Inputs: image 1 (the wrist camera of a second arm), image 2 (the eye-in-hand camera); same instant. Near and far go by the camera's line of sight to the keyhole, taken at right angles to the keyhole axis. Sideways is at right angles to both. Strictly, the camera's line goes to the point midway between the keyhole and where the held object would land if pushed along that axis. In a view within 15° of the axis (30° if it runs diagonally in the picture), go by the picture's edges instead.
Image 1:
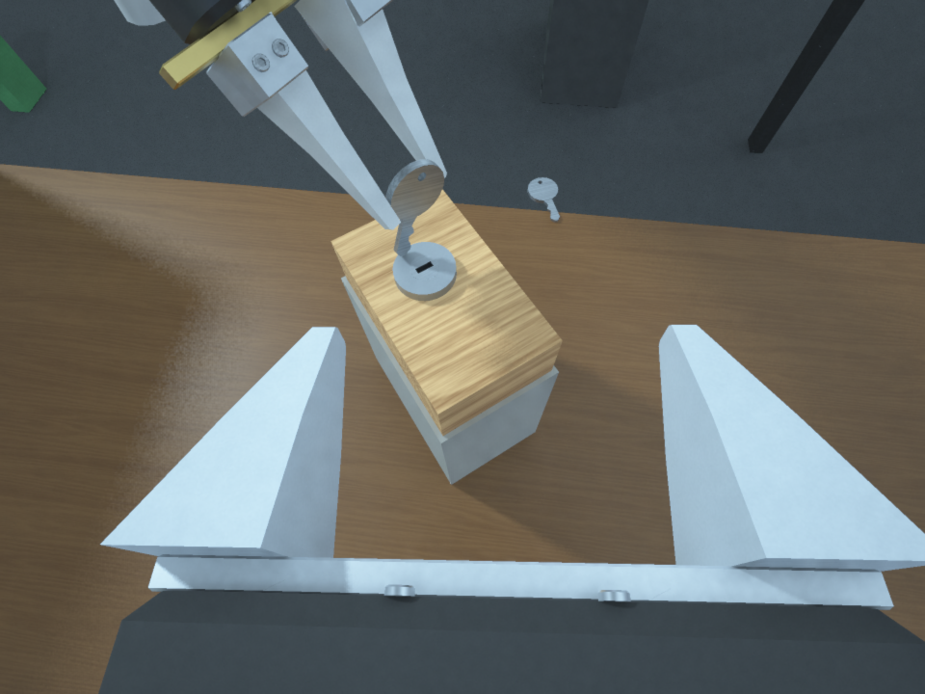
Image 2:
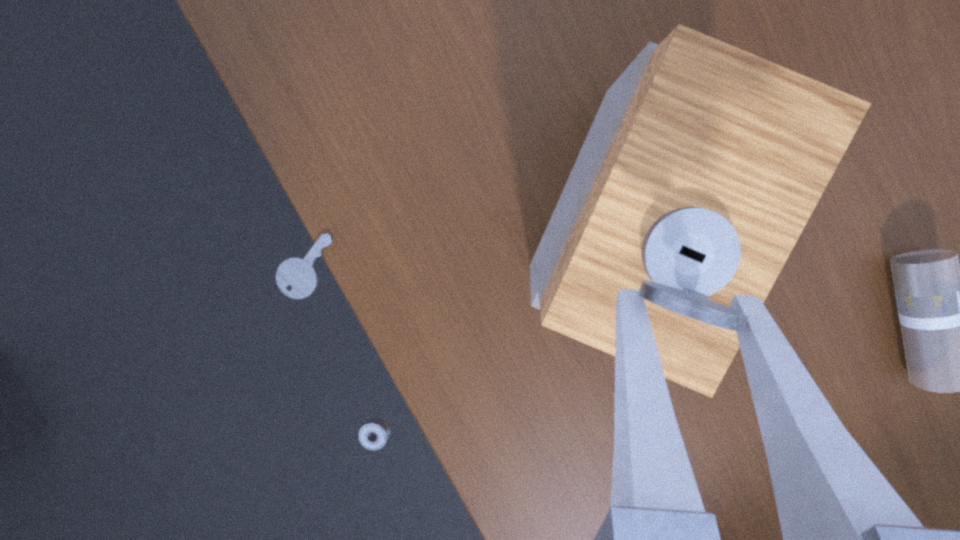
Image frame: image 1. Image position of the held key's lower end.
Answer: (400, 254)
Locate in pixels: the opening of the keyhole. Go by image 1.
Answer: (424, 267)
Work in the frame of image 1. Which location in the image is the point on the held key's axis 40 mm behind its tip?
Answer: (417, 183)
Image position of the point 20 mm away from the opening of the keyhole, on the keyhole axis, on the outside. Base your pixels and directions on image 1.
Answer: (420, 240)
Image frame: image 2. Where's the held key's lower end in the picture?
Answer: (694, 294)
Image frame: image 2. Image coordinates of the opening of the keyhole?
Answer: (692, 254)
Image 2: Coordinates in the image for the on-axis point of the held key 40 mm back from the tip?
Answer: (690, 305)
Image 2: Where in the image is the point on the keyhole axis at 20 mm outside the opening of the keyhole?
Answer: (714, 263)
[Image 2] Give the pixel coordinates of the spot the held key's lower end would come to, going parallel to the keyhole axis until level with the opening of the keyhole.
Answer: (693, 294)
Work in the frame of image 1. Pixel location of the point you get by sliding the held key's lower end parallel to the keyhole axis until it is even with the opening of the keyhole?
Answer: (401, 255)
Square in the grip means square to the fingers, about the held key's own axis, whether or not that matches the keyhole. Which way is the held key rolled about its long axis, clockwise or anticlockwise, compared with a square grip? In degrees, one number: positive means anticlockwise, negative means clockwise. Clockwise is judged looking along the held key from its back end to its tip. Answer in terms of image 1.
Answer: -16
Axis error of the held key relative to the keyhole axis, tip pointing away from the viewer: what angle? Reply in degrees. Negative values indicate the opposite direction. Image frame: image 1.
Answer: -7
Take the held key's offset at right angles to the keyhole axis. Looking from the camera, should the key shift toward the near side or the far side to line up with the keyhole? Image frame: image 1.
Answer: Near side
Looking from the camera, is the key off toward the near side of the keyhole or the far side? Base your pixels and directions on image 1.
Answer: Far side
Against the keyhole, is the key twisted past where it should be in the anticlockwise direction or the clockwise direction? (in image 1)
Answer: anticlockwise
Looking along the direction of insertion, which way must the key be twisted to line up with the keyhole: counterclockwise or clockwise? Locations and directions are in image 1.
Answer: clockwise
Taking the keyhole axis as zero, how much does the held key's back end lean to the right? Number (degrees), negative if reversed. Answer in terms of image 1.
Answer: +18
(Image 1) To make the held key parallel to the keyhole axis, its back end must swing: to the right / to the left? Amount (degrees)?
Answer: left, 18 degrees
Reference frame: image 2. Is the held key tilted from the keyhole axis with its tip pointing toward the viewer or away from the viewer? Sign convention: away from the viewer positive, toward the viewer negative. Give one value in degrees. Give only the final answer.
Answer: +20
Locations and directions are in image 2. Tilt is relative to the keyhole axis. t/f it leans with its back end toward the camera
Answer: true
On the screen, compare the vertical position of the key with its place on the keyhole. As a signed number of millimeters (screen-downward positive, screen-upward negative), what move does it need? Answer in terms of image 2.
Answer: -10.9 mm
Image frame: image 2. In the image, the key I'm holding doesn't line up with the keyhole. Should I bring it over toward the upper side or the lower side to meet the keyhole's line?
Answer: upper
